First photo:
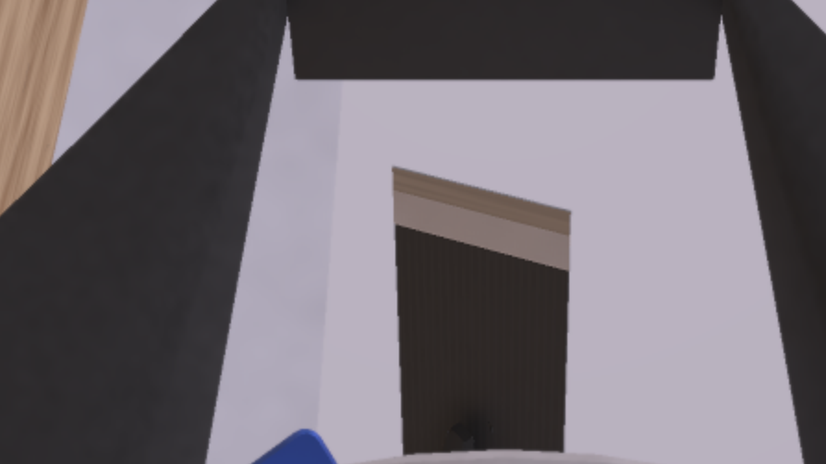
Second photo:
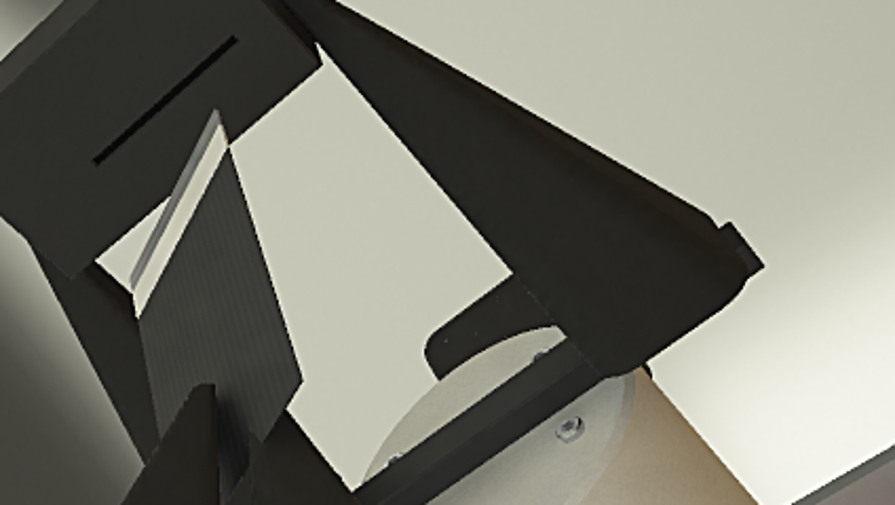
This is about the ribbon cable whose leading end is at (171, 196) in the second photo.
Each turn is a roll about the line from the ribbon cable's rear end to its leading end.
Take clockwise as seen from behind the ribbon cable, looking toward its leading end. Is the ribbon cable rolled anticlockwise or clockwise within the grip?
Clockwise
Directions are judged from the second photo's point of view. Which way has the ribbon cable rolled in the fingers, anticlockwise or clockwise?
Clockwise
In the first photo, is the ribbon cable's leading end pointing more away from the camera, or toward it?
Toward
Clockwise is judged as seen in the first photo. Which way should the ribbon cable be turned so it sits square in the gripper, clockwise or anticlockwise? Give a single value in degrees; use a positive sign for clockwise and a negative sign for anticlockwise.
+29
